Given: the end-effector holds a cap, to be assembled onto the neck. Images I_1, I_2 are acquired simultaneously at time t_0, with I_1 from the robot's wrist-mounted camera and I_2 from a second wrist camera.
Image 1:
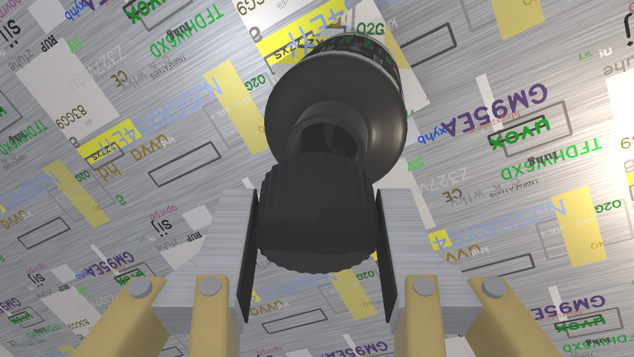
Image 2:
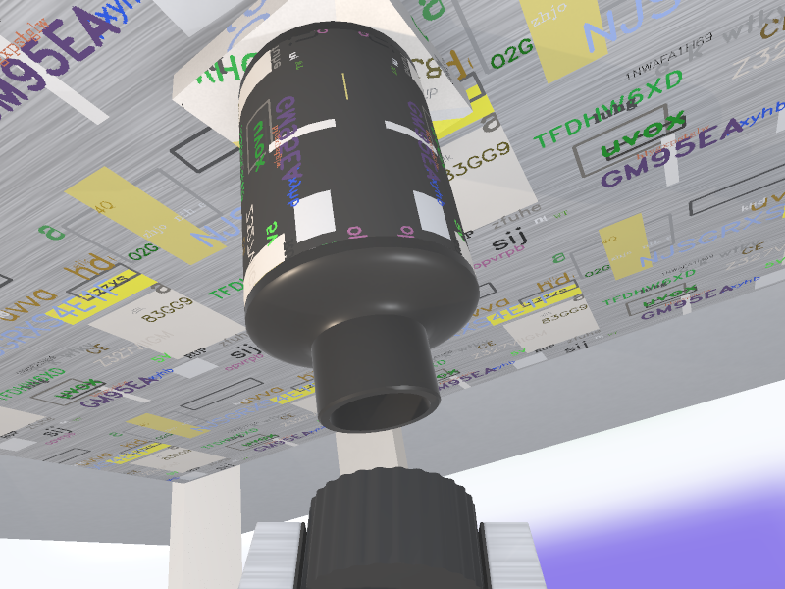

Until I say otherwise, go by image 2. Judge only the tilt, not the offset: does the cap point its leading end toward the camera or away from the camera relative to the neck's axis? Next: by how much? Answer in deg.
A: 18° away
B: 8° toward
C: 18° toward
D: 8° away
A
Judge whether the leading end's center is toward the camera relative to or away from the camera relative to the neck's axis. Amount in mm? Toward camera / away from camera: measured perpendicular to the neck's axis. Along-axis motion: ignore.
toward, 3.4 mm
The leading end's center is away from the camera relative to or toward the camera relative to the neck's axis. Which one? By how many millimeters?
toward, 3.4 mm
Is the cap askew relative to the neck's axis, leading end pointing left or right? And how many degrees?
right, 8°
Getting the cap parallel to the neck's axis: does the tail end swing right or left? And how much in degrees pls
right, 8°
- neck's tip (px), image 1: (324, 154)
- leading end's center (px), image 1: (317, 193)
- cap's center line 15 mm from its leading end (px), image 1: (317, 233)
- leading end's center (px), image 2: (392, 511)
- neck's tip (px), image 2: (380, 413)
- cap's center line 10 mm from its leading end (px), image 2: (392, 560)
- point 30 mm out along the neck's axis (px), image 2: (402, 552)
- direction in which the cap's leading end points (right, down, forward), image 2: [0.00, -0.67, 0.75]
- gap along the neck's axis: 22.4 mm
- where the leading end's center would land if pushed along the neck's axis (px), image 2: (376, 408)
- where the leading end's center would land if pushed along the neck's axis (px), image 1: (327, 163)
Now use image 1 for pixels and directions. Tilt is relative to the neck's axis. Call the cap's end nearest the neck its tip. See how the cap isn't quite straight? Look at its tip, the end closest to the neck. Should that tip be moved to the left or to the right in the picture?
Right
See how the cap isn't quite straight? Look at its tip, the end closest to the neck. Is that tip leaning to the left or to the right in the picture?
Left
